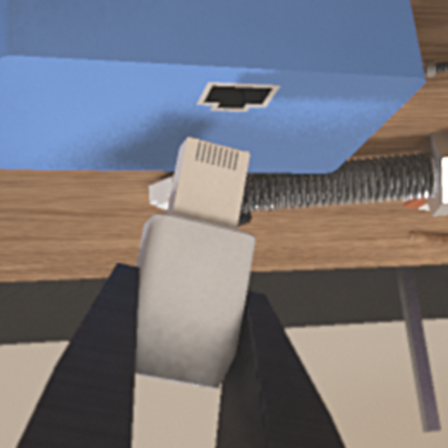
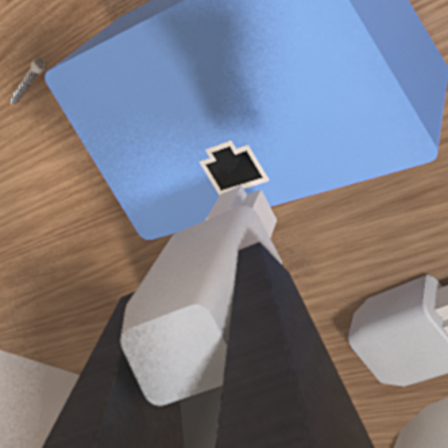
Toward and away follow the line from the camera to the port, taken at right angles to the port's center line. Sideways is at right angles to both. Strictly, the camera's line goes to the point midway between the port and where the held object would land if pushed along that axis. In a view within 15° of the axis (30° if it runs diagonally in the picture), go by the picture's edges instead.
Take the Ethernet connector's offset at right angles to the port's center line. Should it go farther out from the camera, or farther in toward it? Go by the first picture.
Farther out from the camera, 5.0 mm.
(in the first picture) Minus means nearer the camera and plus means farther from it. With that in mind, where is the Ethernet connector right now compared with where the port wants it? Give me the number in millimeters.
-5.0 mm
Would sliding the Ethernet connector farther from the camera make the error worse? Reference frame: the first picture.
No
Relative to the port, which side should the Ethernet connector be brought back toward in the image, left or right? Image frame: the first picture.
Right
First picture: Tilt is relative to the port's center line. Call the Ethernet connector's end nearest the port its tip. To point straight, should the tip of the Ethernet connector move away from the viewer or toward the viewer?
away
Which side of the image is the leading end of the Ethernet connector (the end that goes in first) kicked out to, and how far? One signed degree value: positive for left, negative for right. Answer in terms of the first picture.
-16°
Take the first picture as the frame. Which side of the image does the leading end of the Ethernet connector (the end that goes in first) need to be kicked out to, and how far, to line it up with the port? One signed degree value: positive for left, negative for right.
16°
